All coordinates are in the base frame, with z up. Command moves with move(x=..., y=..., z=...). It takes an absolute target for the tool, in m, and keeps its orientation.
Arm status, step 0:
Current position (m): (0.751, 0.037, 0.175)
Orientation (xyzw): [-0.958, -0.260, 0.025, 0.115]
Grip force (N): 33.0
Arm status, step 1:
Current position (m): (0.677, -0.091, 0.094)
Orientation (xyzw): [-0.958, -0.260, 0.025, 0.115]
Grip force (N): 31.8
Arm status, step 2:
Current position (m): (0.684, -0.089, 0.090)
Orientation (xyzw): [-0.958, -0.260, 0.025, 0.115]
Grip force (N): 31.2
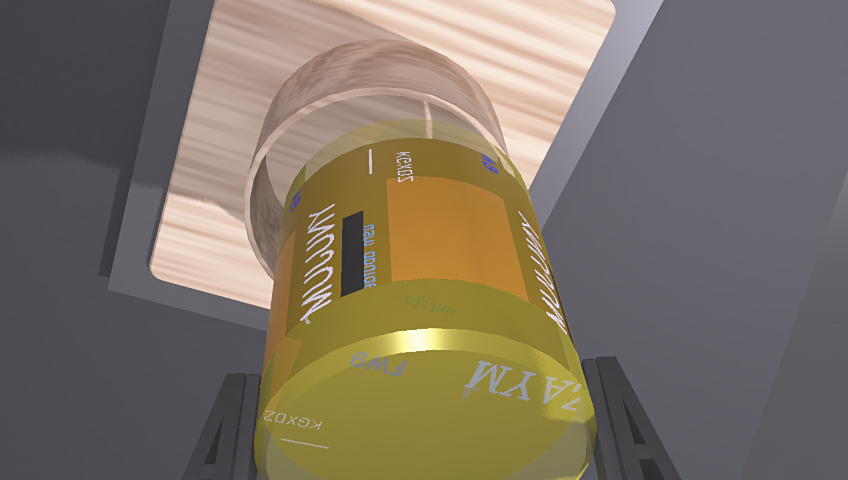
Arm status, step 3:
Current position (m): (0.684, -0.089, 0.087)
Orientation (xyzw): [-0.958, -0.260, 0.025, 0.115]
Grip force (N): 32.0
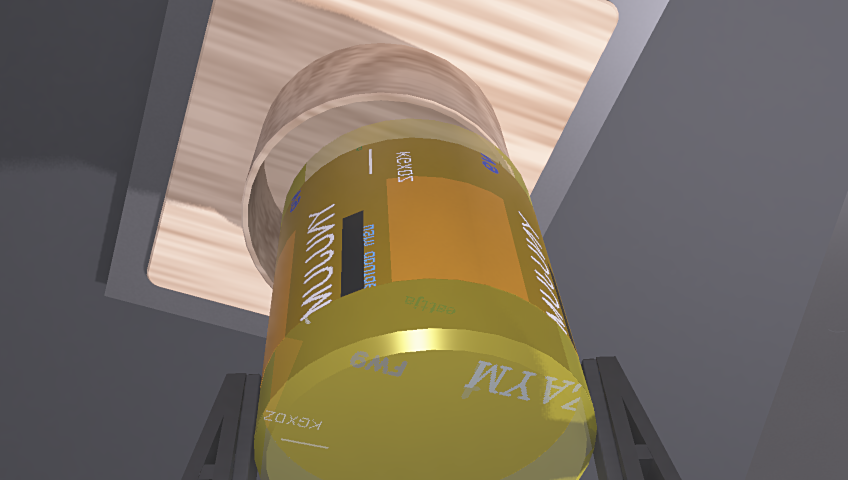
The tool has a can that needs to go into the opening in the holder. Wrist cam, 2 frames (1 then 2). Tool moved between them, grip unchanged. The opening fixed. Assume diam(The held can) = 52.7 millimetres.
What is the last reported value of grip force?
32.0 N
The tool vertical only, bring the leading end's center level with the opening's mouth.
move(x=0.684, y=-0.089, z=0.085)
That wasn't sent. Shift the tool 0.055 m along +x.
move(x=0.739, y=-0.089, z=0.087)
